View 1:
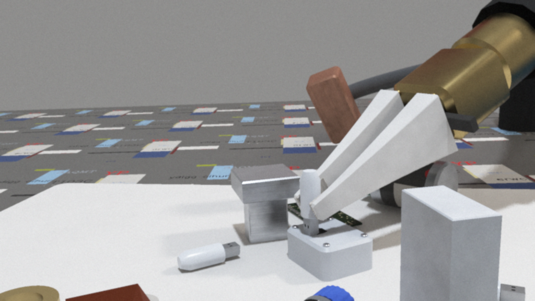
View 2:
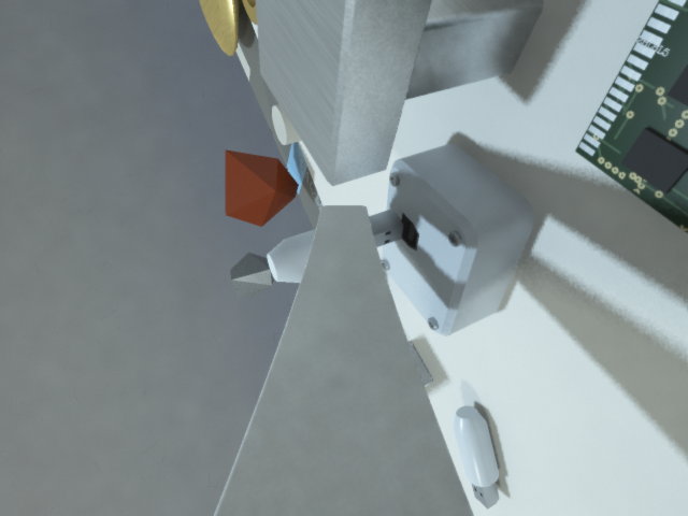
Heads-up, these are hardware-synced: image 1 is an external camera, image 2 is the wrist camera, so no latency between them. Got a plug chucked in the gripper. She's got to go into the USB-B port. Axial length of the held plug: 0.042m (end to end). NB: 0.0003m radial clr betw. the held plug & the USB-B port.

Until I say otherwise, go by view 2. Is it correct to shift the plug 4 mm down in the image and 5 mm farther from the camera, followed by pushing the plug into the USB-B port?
No. That move goes the wrong way. Shift the plug 4 mm down in the image and 5 mm closer to the camera. Then slide it straight in.
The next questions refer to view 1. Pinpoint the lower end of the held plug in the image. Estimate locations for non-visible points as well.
(311, 233)
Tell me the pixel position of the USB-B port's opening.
(318, 231)
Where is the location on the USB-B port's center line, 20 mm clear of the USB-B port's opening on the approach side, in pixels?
(318, 201)
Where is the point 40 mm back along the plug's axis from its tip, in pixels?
(309, 173)
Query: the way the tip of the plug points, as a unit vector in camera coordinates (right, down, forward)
[0.05, 0.98, 0.19]
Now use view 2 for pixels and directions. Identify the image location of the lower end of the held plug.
(396, 225)
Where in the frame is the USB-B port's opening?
(409, 233)
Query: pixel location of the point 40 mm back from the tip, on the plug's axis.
(278, 265)
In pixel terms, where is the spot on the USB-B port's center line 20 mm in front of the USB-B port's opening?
(351, 255)
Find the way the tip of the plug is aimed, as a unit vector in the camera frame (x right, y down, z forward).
[0.89, -0.32, 0.33]
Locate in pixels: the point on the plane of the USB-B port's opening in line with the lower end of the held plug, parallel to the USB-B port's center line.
(397, 224)
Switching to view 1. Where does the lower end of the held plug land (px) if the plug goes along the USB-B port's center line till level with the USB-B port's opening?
(311, 233)
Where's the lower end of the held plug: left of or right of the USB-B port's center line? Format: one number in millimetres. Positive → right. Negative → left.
-5
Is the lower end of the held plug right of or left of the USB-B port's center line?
Left
